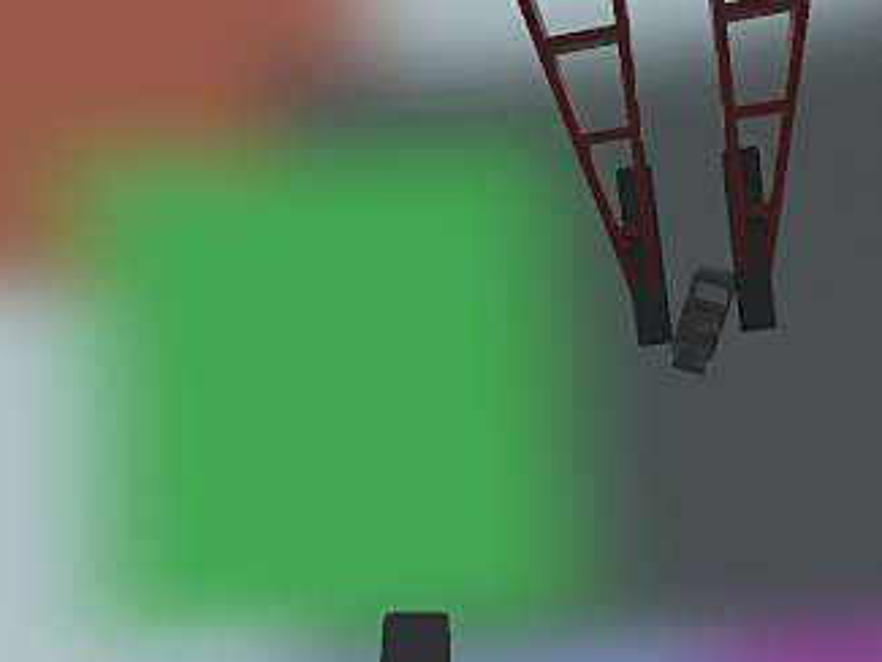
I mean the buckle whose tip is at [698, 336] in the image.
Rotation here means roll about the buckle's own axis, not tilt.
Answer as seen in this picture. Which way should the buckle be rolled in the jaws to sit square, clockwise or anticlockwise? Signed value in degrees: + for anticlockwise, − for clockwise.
24
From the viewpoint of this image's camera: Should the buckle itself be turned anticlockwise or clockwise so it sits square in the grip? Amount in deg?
24° anticlockwise
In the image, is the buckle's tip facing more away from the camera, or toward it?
toward
